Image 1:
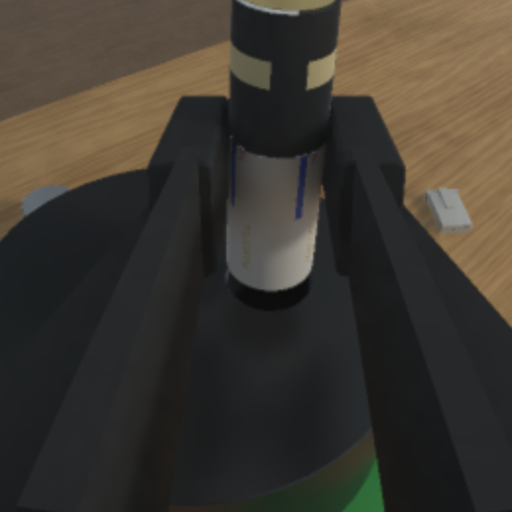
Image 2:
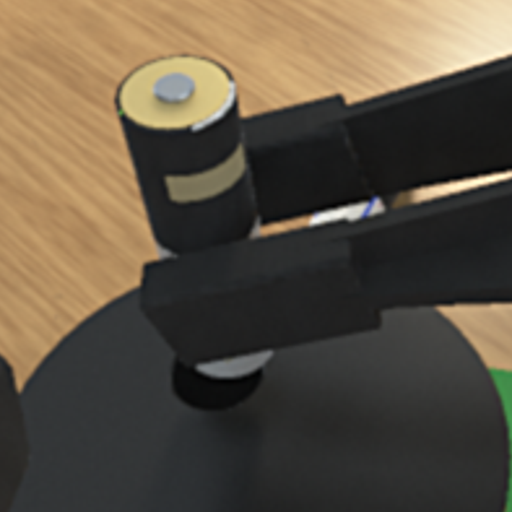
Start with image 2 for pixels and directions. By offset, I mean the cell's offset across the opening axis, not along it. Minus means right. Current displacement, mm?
-4.9 mm
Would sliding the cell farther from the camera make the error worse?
No
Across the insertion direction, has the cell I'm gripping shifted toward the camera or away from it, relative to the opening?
It has shifted toward the camera.
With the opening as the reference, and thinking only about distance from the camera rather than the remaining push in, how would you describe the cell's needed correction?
Further from the camera
